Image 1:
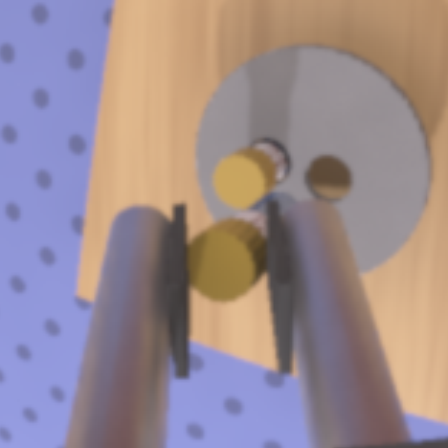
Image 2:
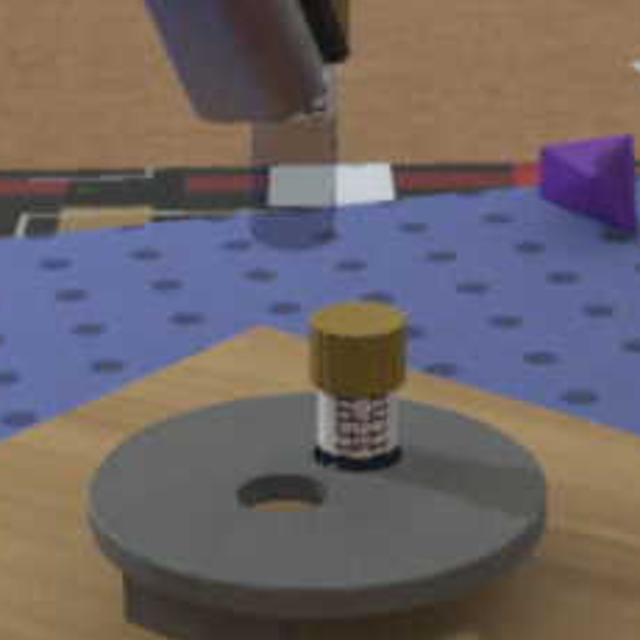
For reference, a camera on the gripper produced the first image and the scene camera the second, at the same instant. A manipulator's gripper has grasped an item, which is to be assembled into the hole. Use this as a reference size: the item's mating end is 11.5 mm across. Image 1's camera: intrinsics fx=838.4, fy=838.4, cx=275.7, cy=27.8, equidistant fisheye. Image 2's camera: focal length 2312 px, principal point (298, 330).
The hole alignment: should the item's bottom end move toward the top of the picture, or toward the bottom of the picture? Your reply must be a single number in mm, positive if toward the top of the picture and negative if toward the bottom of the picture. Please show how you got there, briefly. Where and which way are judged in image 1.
Tip at (280, 215), hole at (328, 179)
Gap along the axis ≈ 39.5 mm
Pushed straight in, it lands at (327, 171)
Its miss has a component of 7.8 px toward the top of the picture
Scale that way ≈ 3.55 px/mm
Offset = 7.8 / 3.55 = 2.2 mm
So: -2.2
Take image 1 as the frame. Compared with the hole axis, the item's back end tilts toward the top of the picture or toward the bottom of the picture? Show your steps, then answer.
Tip at (280, 215)
30 mm back along its center line: (234, 253)
If it were straight, that would be at (229, 260)
The difference has a component of 7.5 px toward the top of the picture
At about 4.76 px/mm, that's 7.5 / 4.76 = 1.6 mm
Its back end leans asin(1.6 / 30) = 3° that way, so its tip points toward the bottom of the picture
So: up
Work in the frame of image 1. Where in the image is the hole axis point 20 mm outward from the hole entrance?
(306, 200)
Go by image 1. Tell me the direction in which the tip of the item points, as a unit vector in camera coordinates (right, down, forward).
[0.30, -0.04, 0.95]
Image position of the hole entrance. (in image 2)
(282, 493)
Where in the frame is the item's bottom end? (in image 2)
(292, 237)
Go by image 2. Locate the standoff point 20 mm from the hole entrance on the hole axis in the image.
(280, 365)
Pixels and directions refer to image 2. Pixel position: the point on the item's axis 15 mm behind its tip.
(294, 134)
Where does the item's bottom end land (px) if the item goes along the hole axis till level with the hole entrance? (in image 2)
(296, 496)
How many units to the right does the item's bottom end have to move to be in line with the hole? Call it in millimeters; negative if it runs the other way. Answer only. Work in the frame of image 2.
-2.0
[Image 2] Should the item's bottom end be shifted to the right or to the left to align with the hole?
left
